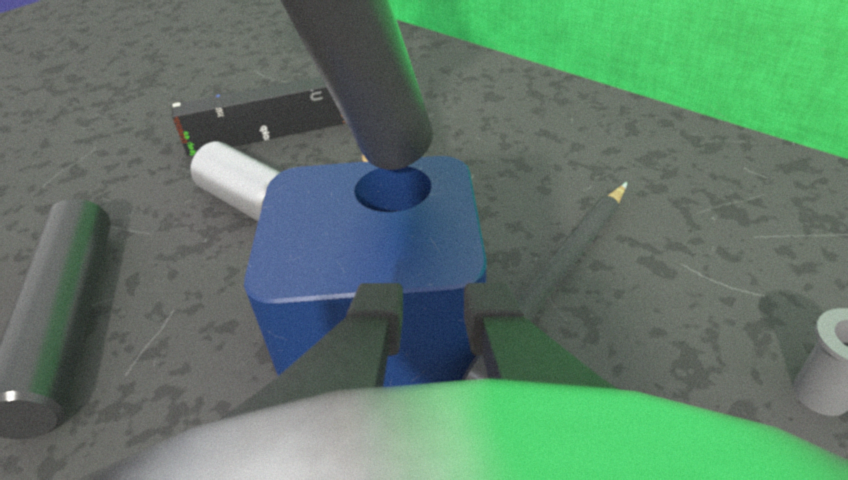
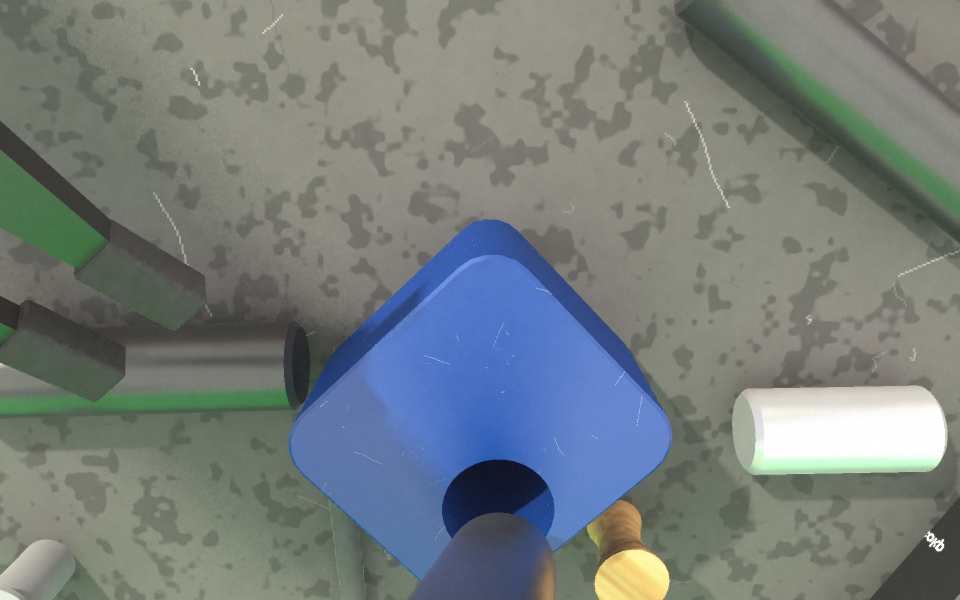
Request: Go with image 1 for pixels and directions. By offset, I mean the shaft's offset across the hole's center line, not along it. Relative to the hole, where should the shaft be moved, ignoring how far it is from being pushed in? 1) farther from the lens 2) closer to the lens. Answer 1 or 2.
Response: 2
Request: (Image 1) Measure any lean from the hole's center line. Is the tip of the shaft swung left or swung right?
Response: It's swung right.
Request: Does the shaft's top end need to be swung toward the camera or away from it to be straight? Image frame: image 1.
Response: The top end needs to be swung away from the camera.
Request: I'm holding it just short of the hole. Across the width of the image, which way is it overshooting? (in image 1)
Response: To the right.
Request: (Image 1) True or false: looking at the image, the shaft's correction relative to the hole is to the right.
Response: False
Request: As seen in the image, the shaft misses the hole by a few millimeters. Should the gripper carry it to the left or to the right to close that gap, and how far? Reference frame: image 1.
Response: To the left, 3.8 mm
